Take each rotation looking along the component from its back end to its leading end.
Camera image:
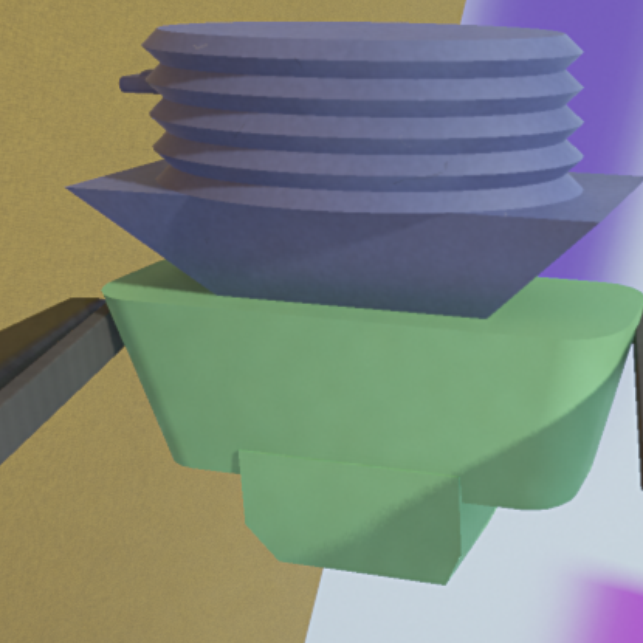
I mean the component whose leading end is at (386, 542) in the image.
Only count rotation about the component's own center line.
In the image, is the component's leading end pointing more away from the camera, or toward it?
Away
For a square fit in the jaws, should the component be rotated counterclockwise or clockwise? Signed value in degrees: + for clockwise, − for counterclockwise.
-14
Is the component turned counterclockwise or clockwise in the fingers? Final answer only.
Clockwise
